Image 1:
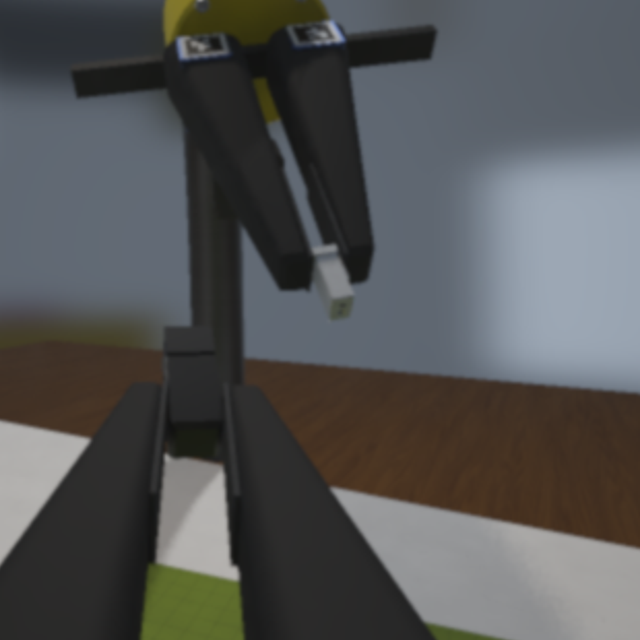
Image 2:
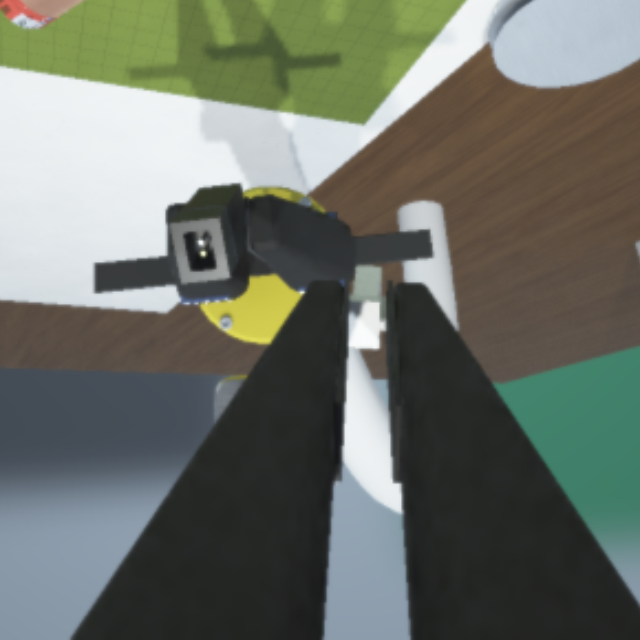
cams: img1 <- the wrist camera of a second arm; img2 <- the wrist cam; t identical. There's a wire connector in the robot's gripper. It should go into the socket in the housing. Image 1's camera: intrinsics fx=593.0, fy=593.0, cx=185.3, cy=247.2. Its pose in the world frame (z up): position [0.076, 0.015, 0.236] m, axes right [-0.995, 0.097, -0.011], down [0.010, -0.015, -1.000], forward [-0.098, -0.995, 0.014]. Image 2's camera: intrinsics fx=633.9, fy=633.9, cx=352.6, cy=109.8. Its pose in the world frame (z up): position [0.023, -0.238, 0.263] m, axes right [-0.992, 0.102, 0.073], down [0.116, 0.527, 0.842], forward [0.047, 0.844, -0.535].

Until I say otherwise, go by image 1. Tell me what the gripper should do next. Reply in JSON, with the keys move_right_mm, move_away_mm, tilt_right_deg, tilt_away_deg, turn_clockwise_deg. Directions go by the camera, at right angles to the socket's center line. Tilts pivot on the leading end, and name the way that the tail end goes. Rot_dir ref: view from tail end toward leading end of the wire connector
{"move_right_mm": -35.0, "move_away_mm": 0.8, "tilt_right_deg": 3, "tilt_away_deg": 4, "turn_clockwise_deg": -8}
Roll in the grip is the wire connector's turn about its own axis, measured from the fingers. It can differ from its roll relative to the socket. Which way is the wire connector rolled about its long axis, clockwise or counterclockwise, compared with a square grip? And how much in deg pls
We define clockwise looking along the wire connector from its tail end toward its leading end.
0°
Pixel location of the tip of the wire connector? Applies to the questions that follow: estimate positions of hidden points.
[341, 309]
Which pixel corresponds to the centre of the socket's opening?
[186, 345]
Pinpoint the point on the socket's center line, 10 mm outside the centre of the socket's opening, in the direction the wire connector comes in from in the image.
[182, 311]
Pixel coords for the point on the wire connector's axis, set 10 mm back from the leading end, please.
[327, 274]
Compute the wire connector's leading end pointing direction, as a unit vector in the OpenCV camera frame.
[0.14, 0.71, -0.69]
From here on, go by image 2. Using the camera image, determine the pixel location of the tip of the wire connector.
[368, 283]
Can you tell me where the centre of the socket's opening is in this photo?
[200, 251]
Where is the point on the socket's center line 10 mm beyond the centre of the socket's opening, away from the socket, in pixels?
[186, 273]
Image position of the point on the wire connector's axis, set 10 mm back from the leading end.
[365, 310]
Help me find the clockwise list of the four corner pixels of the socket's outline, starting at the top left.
[182, 232], [210, 229], [217, 269], [190, 272]
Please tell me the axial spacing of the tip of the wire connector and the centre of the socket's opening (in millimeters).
0.5 mm
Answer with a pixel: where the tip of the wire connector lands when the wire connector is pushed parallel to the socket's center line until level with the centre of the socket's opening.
[368, 282]
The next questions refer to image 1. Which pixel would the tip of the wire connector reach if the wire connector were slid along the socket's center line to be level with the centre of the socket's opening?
[342, 310]
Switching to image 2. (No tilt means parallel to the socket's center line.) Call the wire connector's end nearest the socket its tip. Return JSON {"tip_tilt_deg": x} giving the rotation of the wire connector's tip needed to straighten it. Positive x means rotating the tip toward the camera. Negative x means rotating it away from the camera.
{"tip_tilt_deg": -4}
